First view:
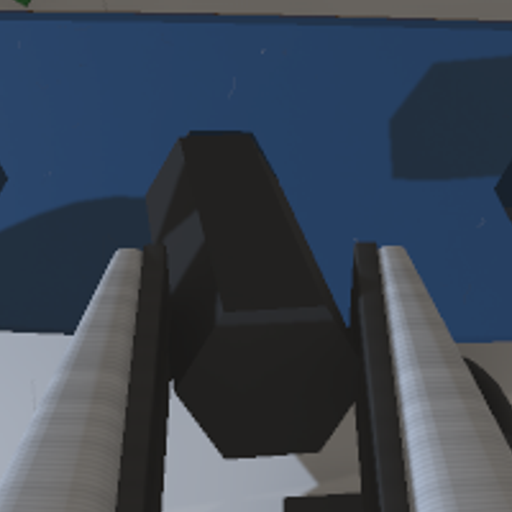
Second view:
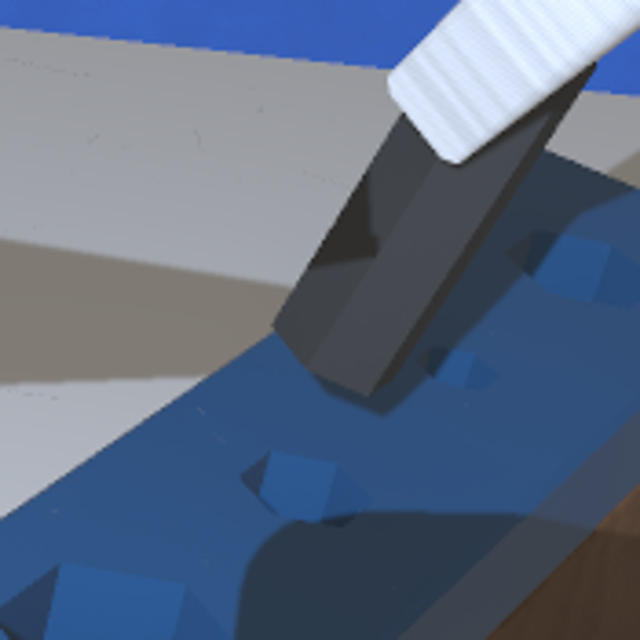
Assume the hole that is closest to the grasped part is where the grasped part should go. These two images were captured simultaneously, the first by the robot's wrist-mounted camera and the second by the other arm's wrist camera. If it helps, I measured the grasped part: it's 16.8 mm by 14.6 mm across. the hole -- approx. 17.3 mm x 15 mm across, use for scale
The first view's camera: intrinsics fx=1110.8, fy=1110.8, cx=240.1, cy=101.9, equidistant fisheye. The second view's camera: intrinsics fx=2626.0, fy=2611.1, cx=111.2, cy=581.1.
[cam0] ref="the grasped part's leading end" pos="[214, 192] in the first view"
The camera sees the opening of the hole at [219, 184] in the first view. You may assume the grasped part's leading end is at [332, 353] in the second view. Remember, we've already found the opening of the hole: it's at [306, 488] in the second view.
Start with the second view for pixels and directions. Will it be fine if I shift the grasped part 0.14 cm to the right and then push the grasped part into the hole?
Not yet. Swing the grasped part's tail end 15° to the left and 4° toward the viewer, pivoting on its tip. Then make that move, and slide it straight in.
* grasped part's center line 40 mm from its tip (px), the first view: [263, 352]
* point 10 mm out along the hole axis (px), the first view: [217, 194]
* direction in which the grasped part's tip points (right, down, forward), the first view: [-0.13, -0.28, 0.95]
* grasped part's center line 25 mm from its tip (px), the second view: [439, 184]
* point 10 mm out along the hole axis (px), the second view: [325, 421]
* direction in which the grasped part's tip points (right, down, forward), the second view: [-0.45, 0.74, 0.50]
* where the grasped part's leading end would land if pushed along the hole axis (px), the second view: [295, 483]
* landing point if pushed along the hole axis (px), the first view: [219, 173]

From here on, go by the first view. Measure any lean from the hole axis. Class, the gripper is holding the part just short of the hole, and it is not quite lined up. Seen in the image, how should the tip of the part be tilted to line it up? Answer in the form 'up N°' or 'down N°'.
down 13°
